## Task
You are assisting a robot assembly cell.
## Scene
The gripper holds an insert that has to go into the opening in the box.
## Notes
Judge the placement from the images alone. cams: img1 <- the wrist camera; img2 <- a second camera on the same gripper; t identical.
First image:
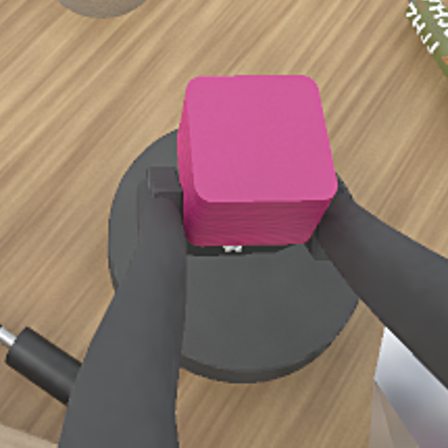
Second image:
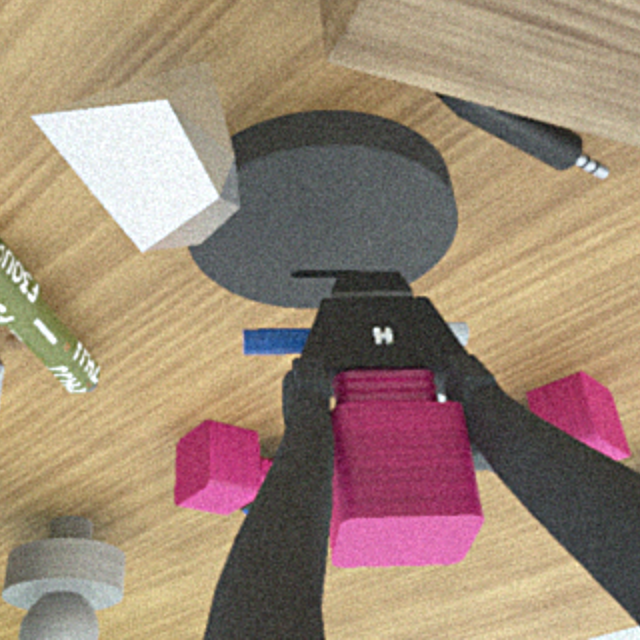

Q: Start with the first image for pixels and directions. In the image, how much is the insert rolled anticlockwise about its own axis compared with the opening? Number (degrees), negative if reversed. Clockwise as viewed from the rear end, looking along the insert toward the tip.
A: 0
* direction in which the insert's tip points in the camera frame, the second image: [-0.04, -0.73, 0.68]
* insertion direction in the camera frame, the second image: [-0.04, -0.75, 0.66]
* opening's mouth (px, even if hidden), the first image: (223, 175)
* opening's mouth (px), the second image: (325, 273)

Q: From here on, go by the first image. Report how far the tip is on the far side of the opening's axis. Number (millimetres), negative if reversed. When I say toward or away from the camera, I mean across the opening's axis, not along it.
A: -28

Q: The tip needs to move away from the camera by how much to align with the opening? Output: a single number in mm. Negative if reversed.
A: +28
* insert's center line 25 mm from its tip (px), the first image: (234, 207)

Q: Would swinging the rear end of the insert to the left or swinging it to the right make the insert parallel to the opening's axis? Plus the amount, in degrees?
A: left, 1°
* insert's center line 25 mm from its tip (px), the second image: (383, 376)
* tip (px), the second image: (369, 274)
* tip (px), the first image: (219, 250)

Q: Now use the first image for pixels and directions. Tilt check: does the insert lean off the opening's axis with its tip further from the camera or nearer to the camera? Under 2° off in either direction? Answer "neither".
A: neither

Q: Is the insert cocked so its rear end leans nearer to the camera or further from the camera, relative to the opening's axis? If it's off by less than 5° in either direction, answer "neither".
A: neither
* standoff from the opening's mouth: 19 mm

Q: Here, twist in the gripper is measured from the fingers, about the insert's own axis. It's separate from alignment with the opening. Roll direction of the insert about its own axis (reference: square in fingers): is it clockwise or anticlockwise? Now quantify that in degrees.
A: 0°
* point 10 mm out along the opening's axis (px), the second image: (328, 307)
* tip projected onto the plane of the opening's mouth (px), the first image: (210, 279)
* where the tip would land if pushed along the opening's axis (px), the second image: (360, 207)
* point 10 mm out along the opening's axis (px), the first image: (228, 158)
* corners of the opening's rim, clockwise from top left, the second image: (291, 270), (360, 269), (359, 277), (290, 278)
